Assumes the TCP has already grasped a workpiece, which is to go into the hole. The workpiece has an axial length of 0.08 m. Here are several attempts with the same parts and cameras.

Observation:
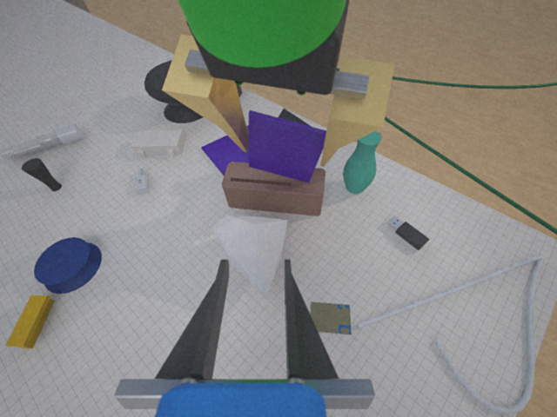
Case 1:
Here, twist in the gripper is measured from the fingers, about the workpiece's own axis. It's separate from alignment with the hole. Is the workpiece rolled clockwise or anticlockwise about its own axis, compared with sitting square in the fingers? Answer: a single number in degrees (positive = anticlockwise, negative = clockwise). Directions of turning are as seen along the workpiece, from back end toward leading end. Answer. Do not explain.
0
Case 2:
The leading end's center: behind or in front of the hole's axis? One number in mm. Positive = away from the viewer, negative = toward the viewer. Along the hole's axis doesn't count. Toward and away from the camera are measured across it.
2.7
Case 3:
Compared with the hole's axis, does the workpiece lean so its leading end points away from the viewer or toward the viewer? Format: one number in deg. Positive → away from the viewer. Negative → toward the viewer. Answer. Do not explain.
15
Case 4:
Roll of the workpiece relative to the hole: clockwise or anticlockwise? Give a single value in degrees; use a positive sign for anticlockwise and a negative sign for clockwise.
-5

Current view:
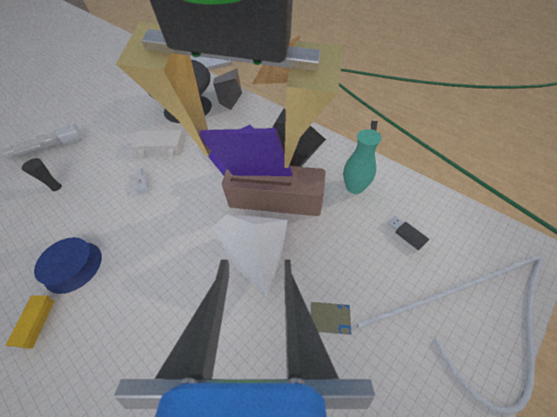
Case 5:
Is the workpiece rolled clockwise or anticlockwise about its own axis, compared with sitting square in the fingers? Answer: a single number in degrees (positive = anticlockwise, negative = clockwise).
3
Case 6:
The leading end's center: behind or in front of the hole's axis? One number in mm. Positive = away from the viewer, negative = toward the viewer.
3.5
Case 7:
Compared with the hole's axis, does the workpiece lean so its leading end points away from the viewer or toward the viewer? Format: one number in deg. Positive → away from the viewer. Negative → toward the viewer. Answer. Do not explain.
17
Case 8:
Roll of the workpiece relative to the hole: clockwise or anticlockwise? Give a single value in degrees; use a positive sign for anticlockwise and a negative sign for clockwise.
0

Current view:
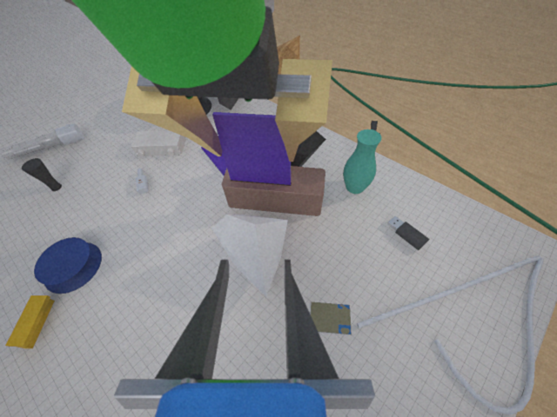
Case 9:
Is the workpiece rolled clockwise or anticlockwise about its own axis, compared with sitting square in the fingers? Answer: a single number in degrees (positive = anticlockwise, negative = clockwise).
0
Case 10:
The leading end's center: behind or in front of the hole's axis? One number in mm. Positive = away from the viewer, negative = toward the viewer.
0.0
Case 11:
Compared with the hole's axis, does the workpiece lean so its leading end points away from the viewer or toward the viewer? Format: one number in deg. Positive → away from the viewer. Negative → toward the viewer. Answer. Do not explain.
0
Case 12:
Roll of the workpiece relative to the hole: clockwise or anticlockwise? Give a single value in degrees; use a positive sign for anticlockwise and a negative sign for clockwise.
0
